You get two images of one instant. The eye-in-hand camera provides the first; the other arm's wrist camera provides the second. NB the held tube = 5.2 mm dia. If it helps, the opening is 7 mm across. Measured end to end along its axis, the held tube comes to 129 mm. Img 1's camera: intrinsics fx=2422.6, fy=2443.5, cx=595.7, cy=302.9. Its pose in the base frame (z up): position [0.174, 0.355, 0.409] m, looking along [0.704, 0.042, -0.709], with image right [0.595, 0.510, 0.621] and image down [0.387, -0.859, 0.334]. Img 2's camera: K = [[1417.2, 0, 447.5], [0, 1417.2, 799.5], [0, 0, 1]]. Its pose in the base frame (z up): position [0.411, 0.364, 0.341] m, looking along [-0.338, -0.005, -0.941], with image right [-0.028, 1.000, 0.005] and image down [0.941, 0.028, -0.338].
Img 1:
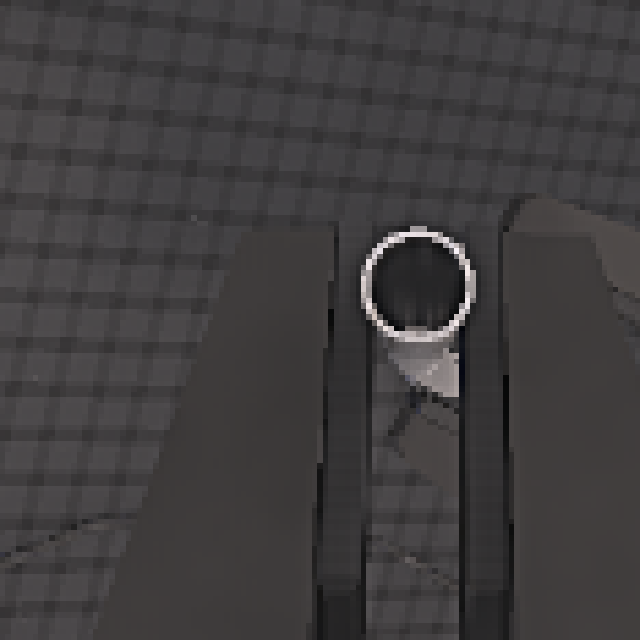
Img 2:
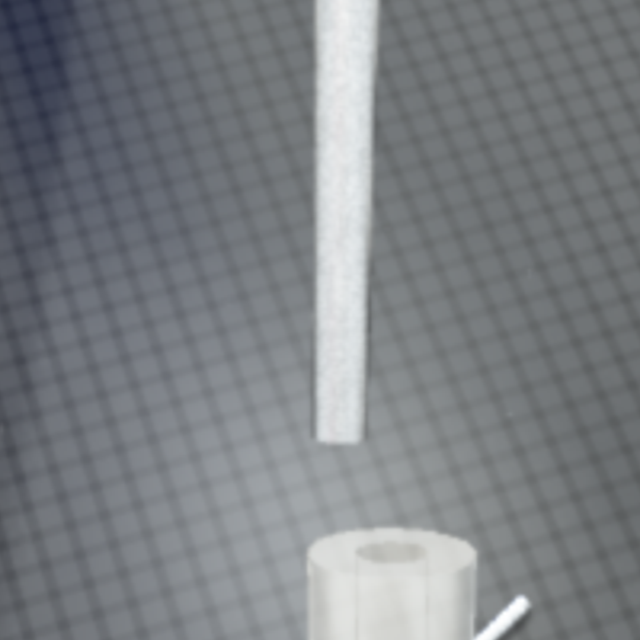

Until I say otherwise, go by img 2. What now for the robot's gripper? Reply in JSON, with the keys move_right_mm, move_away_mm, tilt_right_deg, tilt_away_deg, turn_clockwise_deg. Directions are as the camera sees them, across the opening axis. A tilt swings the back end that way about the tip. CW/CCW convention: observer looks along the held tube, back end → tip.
{"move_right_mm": 4.9, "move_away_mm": -2.9, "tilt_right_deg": -2, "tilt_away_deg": 1, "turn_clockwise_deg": 0}
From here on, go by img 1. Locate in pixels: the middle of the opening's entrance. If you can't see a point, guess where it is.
(466, 321)
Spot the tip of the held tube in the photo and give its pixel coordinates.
(416, 350)
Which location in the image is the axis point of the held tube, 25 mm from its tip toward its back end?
(416, 344)
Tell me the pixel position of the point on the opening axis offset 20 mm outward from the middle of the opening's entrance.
(463, 317)
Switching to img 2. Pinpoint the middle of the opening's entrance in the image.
(392, 552)
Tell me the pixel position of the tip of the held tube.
(339, 436)
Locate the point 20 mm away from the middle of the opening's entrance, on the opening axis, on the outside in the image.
(393, 332)
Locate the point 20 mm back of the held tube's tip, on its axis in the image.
(343, 204)
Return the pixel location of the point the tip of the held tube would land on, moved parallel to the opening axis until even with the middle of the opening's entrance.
(340, 542)
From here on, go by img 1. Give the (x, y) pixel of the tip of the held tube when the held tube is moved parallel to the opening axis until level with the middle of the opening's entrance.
(420, 351)
